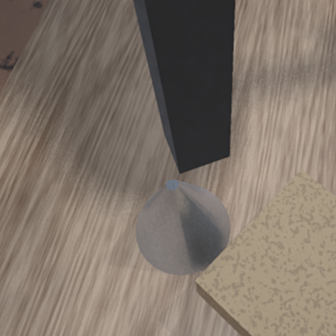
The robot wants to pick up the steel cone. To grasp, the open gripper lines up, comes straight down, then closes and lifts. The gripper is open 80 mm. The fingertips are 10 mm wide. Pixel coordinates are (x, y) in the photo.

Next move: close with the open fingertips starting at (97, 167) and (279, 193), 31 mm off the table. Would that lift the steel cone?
No
